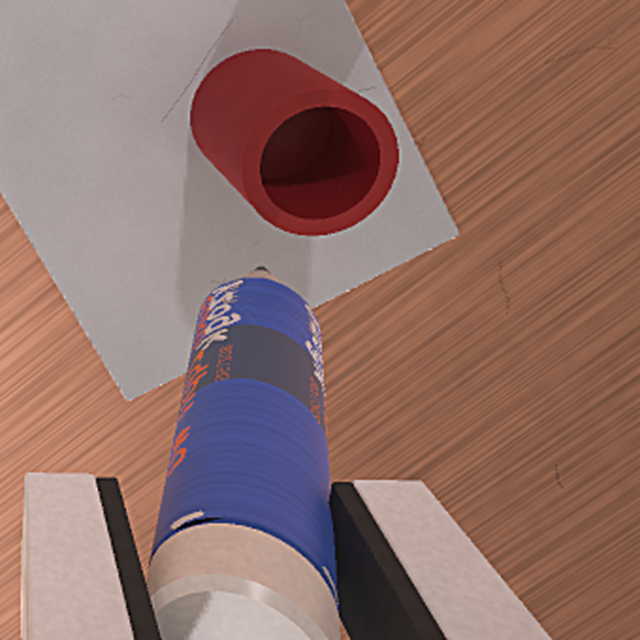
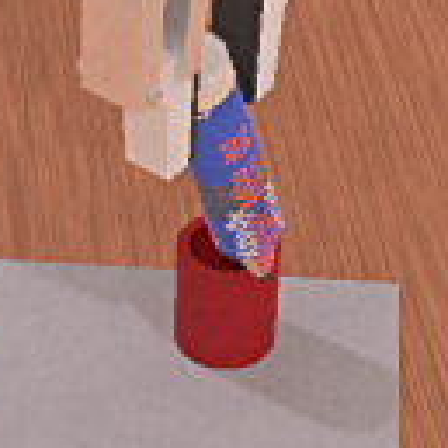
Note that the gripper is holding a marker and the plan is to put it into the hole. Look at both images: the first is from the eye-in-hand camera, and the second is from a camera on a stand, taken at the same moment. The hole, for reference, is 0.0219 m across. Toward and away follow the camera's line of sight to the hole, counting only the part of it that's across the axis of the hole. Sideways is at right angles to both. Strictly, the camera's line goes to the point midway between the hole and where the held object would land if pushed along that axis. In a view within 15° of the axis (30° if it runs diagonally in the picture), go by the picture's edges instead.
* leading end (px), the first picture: (261, 270)
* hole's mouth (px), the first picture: (320, 163)
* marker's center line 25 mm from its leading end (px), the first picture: (257, 331)
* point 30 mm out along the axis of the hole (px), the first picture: (404, 230)
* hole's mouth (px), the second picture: (228, 244)
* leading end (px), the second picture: (266, 279)
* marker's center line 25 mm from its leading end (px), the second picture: (247, 227)
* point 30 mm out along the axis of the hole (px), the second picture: (232, 155)
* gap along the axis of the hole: 4.6 mm
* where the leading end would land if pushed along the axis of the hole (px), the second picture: (265, 293)
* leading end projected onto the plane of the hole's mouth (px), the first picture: (252, 259)

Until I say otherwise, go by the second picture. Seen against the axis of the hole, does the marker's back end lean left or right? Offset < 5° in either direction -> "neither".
left

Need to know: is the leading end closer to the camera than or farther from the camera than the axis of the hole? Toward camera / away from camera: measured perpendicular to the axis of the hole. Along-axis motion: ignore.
closer

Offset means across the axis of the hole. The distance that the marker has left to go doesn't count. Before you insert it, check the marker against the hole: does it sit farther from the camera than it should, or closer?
Closer

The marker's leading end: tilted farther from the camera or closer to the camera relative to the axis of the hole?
farther

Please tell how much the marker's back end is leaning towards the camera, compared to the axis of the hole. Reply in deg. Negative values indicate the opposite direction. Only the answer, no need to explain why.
+18
